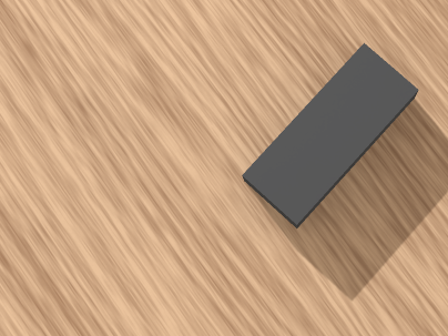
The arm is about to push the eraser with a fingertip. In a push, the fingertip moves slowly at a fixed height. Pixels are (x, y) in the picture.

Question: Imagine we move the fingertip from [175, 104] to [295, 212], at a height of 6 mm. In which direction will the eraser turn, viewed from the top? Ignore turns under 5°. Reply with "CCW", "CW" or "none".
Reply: CCW
